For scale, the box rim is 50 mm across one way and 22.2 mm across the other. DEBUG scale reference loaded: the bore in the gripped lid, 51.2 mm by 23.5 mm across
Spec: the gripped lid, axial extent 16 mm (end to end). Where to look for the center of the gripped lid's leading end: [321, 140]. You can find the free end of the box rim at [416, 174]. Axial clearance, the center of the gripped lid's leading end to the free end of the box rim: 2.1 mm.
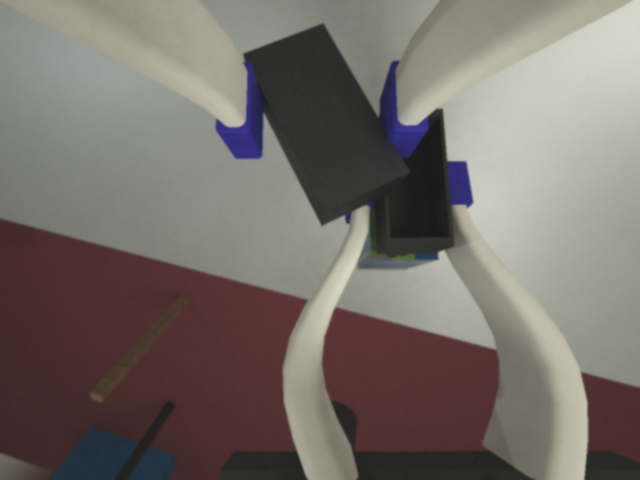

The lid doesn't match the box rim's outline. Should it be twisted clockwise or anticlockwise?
clockwise

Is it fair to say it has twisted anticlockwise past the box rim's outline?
Yes

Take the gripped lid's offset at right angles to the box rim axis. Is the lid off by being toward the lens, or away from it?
Away from the lens, 0.7 mm.

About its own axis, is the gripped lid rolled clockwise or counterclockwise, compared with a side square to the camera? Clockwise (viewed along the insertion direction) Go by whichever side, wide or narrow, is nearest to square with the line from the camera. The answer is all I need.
counterclockwise

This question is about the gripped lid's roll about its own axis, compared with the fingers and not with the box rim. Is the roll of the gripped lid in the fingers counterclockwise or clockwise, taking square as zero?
counterclockwise

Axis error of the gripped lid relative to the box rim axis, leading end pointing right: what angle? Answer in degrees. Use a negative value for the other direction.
-2.6

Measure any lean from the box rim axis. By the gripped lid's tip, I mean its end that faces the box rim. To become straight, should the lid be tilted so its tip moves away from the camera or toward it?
It should be tilted so its tip moves away from the camera.

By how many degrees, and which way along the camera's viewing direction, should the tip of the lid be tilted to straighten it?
2.3° away from the camera

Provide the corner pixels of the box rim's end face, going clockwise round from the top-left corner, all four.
[380, 109], [443, 108], [454, 246], [386, 246]

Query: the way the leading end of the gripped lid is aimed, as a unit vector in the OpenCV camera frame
[-0.05, 0.20, 0.98]

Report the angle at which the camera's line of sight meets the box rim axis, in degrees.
27.5°

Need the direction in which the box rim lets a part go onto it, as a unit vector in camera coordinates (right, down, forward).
[0.01, 0.17, 0.98]

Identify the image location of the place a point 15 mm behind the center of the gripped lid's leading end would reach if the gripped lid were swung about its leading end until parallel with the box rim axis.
[320, 114]

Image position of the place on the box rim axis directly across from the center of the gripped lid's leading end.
[418, 172]

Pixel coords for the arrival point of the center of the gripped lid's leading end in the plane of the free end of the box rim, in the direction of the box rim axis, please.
[321, 143]
